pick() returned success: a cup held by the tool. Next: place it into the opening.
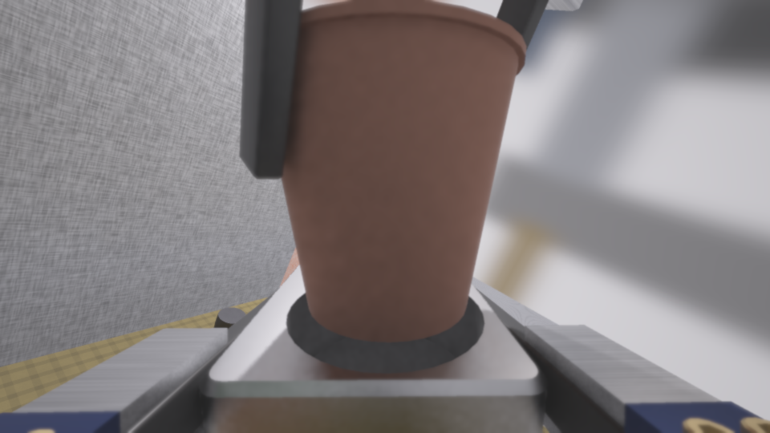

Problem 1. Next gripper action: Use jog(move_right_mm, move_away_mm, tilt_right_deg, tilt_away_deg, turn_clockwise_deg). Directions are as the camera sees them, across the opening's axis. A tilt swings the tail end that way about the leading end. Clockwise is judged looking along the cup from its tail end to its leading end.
jog(-0.6, -3.7, 0, 0, 0)
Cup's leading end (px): x=387, y=295
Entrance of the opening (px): x=385, y=306
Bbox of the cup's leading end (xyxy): [309, 269, 465, 341]
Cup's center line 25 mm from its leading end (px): x=387, y=221
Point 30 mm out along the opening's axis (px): x=385, y=212
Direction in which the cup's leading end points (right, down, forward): [0.00, 0.99, 0.17]
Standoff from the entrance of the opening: 1.7 mm
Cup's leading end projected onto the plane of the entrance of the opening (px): x=387, y=300
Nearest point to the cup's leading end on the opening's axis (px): x=385, y=300
